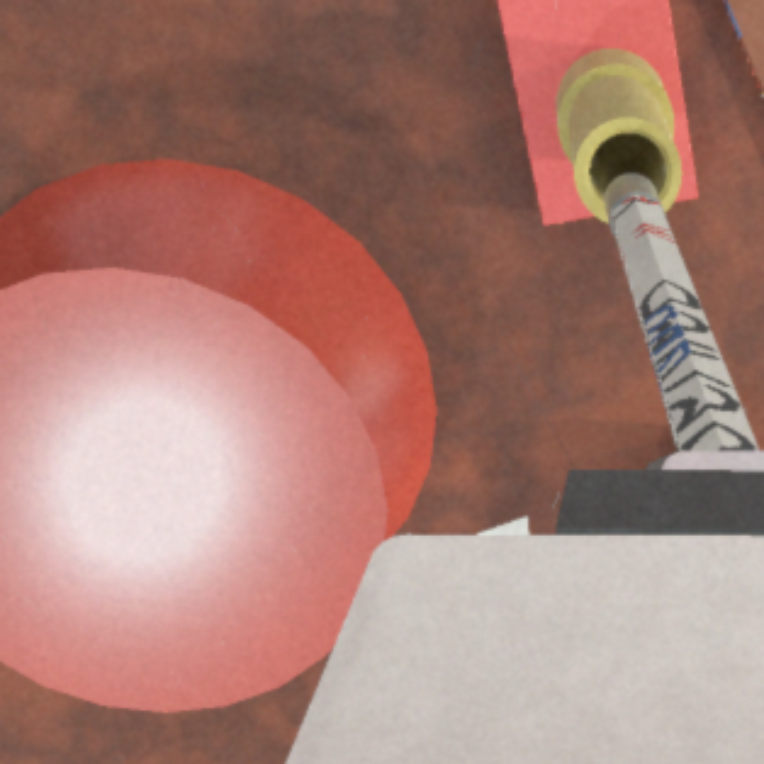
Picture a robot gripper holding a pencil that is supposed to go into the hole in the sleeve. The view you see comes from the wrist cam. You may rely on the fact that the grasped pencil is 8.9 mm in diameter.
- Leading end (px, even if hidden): [630, 199]
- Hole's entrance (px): [628, 173]
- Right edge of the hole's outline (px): [666, 172]
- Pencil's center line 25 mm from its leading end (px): [645, 242]
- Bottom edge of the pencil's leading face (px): [630, 220]
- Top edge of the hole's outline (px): [627, 133]
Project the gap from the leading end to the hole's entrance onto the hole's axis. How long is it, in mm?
Unclear from nearly end-on: probably 0 to 15 mm. A side view would settle it.
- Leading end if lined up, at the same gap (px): [631, 187]
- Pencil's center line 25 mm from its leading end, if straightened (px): [640, 240]
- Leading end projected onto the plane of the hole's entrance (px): [626, 185]
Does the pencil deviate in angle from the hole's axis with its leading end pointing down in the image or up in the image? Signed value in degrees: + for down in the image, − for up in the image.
-1
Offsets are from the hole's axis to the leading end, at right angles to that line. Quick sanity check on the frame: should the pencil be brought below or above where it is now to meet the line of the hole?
Above
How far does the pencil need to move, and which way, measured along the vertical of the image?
1.9 mm toward the top
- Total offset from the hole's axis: 1.9 mm
